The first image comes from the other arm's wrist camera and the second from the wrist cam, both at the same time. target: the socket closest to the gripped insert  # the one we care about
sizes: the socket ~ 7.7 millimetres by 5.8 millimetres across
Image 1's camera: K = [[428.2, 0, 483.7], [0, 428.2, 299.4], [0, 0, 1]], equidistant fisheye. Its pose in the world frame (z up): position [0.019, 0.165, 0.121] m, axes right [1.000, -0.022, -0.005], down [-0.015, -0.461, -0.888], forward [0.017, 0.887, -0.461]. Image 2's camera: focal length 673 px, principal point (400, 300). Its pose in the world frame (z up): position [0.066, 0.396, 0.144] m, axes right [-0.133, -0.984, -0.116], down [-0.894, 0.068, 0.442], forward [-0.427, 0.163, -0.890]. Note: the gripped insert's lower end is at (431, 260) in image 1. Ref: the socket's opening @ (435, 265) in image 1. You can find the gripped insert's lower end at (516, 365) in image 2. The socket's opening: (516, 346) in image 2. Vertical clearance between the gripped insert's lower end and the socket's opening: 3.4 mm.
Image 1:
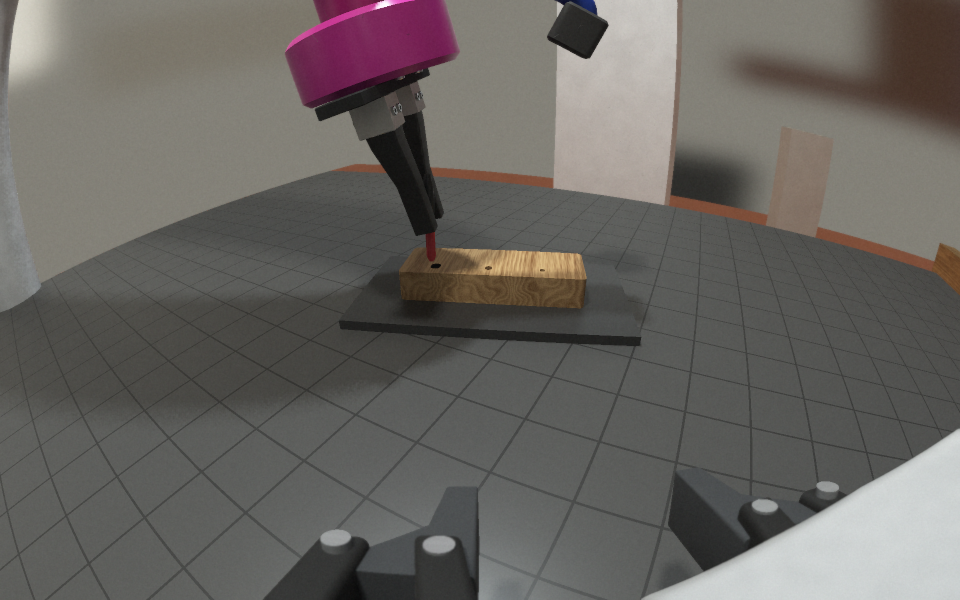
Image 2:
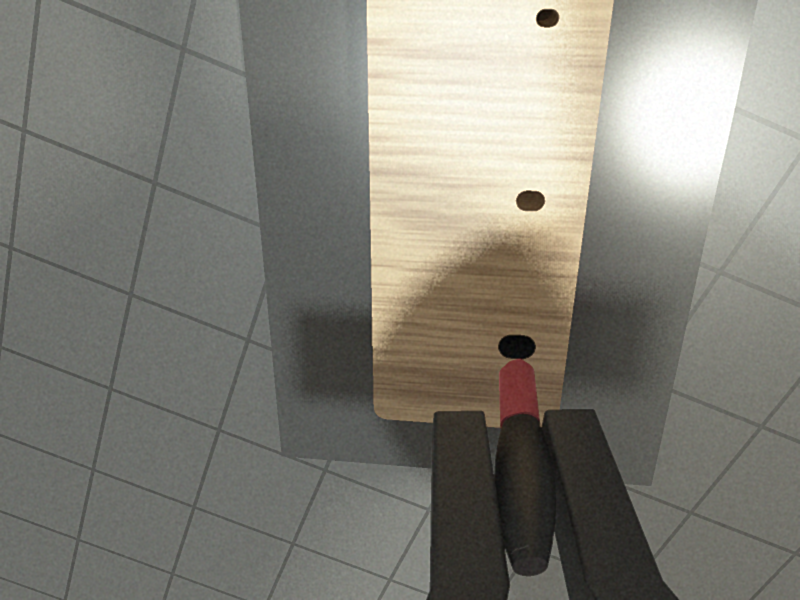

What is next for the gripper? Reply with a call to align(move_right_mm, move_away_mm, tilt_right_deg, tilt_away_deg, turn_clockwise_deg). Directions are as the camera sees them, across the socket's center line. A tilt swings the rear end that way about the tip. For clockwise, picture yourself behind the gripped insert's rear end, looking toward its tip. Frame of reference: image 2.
align(0.4, -2.4, 0, 0, 22)
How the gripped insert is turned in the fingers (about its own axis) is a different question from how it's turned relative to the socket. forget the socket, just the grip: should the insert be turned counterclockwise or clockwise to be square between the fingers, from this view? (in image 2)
clockwise
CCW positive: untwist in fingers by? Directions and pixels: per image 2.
-21°
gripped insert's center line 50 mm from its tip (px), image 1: (427, 175)
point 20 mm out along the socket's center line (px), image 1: (434, 233)
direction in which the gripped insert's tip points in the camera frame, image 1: [0.01, 0.89, 0.46]
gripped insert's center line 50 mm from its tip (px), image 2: (529, 561)
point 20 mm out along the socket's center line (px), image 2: (521, 403)
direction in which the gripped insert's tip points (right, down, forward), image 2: [0.12, -0.44, 0.89]
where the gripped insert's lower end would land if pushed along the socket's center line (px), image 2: (515, 357)
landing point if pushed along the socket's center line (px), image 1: (431, 265)
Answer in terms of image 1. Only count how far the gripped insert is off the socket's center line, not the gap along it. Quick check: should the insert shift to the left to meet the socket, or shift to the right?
It should shift to the right.
